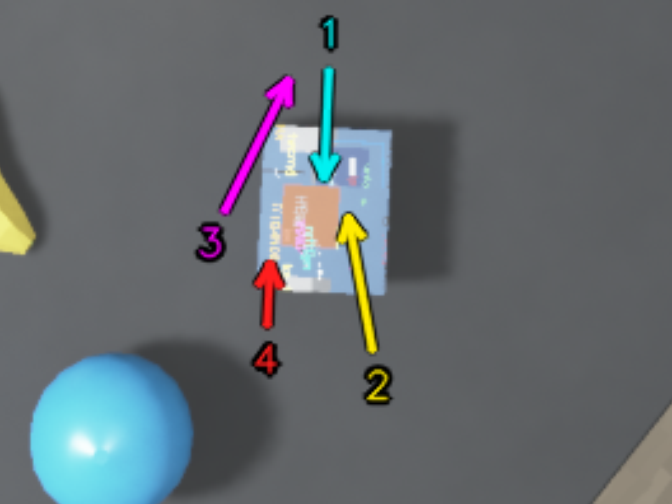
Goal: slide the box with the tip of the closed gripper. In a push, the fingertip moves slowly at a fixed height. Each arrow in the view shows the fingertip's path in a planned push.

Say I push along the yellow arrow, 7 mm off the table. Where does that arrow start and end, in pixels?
From (372, 349) to (348, 217)

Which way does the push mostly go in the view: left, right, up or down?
up

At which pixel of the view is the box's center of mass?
(323, 206)

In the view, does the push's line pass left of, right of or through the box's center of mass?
Right of it

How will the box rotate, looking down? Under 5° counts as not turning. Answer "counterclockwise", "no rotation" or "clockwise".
counterclockwise
